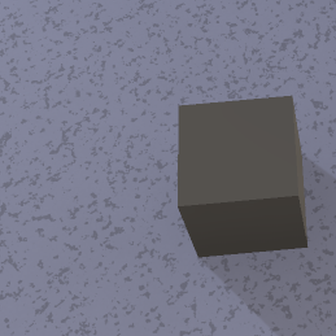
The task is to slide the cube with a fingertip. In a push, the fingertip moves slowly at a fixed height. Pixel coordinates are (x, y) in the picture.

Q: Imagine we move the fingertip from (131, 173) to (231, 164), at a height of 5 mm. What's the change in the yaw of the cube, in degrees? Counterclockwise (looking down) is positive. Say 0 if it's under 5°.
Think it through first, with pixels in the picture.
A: In the picture, it goes mostly right.
The center of mass is at (244, 177). Projected to the push's height, it's at (249, 195).
The push's line passes above the center of mass.
Pushing right, above the center of mass, turns it clockwise.
Answer: -36
